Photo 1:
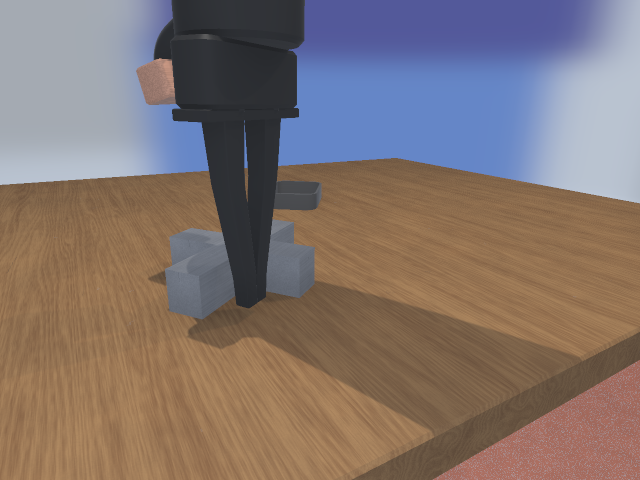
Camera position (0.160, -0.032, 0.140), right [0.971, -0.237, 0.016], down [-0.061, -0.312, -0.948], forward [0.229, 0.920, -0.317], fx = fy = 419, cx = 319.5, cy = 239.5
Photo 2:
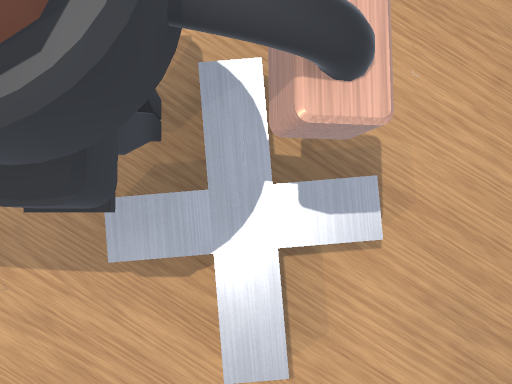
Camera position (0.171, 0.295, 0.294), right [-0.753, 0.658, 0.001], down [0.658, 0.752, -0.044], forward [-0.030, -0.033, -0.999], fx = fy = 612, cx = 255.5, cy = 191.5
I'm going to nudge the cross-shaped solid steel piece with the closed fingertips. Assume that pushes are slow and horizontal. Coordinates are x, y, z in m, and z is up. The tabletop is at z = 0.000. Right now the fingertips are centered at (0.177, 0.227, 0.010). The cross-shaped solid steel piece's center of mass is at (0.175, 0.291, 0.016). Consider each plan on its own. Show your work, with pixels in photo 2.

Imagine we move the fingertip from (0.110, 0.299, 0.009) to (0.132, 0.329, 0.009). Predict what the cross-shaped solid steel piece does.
Center of mass: (243, 218)
Path: (359, 140) to (366, 220)
Looking along the push, its line passes 0.057 m left of the center of mass.
Pushing on the left turns it clockwise.
Answer: It slides, and turns clockwise by about 20° (seen from above).

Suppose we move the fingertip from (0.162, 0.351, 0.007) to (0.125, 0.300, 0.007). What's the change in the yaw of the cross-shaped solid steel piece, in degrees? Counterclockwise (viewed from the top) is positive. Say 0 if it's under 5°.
Center of mass: (243, 218)
Path: (348, 297) to (336, 165)
Looking along the push, its line passes 0.045 m right of the center of mass.
Pushing on the right turns it counterclockwise.
Answer: 35

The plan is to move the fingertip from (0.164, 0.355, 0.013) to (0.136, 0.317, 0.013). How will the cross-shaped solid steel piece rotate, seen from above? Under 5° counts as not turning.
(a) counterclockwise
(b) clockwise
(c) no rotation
Center of mass: (243, 218)
Path: (353, 308) to (344, 206)
Looking along the push, its line passes 0.046 m right of the center of mass.
Pushing on the right turns it counterclockwise.
Answer: a
